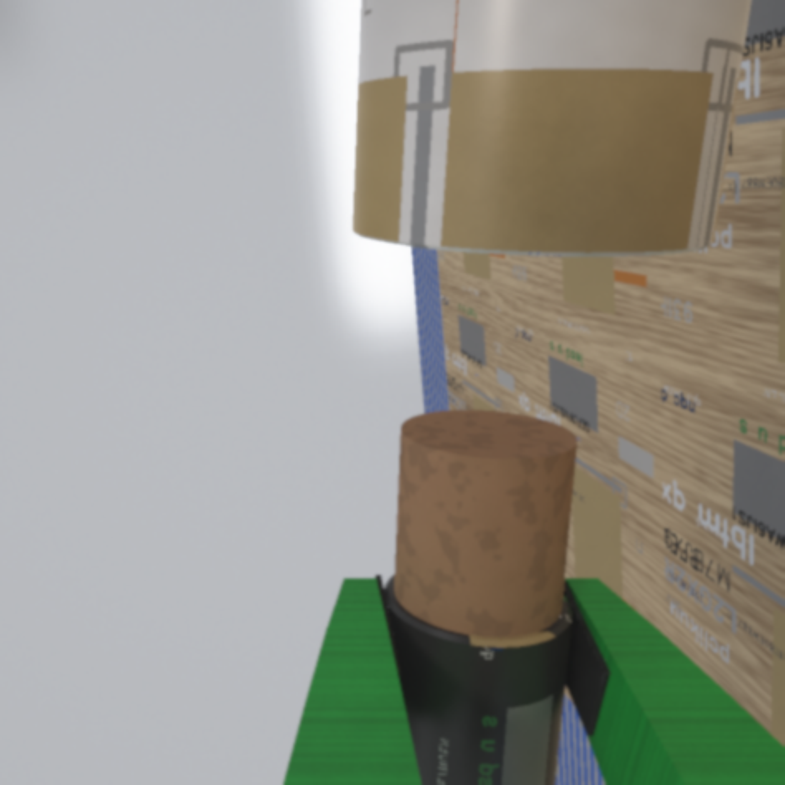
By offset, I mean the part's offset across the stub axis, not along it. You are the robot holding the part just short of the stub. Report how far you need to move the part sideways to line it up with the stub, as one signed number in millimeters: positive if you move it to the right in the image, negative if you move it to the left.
-2.2 mm
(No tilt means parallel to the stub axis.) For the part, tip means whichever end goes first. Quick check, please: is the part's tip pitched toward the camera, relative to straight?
No
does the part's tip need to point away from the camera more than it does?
no
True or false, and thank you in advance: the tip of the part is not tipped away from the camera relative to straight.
False
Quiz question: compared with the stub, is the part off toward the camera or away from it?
Toward it
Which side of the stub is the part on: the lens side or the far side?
the lens side
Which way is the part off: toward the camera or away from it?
Toward the camera, 33.3 mm.
